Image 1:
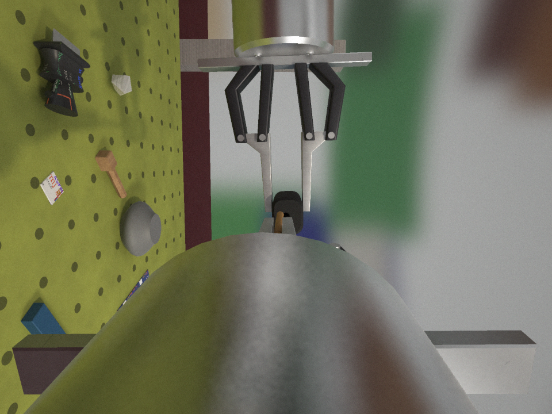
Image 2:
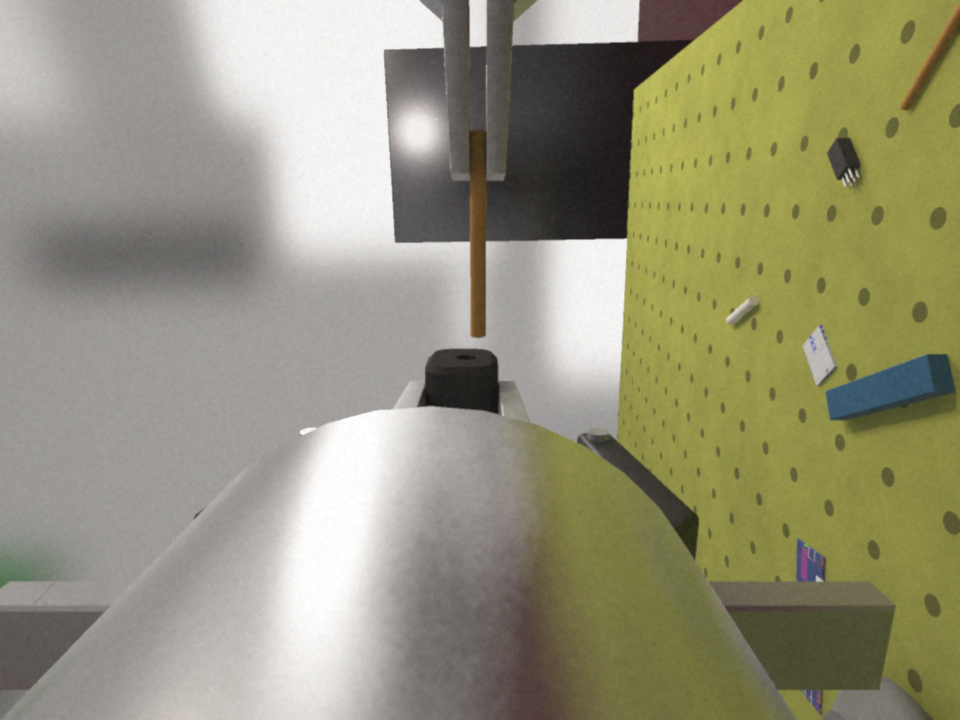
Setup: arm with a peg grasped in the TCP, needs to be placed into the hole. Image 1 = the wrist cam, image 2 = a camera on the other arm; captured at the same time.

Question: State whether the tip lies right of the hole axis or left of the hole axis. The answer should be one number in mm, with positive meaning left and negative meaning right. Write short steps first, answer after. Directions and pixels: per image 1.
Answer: Tip at (280, 214), hole at (285, 216)
Gap along the axis ≈ 7.1 mm
Pushed straight in, it lands at (280, 212)
Its miss has a component of 4.9 px left
Scale that way ≈ 1.42 px/mm
Offset = 4.9 / 1.42 = 3.5 mm
Answer: +3.5
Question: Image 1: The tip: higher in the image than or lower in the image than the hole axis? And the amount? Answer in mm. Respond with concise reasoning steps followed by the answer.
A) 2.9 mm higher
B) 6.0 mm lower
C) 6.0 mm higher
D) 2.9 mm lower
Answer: Tip at (280, 214), hole at (285, 216)
Gap along the axis ≈ 7.1 mm
Pushed straight in, it lands at (280, 212)
Its miss has a component of 4.1 px up in the image
Scale that way ≈ 1.4 px/mm
Offset = 4.1 / 1.4 = 2.9 mm
Answer: A
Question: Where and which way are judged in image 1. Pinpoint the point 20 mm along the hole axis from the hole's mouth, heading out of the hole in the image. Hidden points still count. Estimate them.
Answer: (285, 222)
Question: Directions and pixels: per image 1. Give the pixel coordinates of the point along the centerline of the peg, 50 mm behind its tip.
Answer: (278, 231)
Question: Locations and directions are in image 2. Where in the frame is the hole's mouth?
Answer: (467, 357)
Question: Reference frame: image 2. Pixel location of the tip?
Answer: (478, 336)
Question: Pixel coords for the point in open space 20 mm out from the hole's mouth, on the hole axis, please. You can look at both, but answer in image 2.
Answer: (467, 292)
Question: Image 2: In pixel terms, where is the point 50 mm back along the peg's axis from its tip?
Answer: (478, 161)
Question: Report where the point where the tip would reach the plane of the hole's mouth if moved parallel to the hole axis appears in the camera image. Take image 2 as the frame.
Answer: (478, 359)
